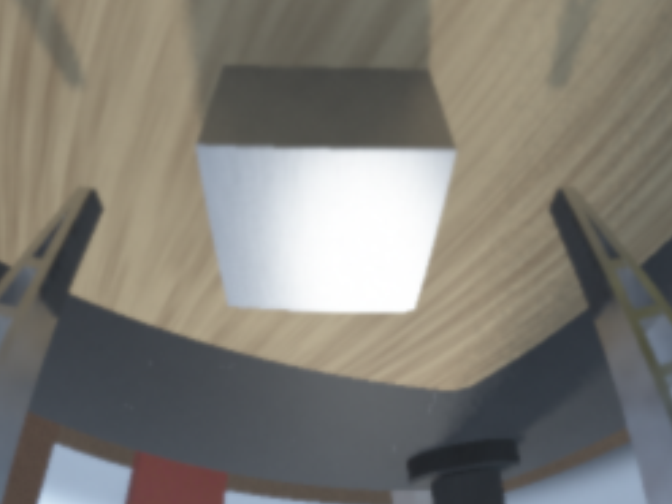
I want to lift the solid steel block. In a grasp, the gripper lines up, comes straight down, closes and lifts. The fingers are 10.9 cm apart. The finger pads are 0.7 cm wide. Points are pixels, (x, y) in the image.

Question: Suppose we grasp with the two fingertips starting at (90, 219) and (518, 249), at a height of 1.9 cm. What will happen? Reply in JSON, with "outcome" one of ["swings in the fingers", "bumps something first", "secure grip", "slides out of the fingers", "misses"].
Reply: {"outcome": "secure grip"}
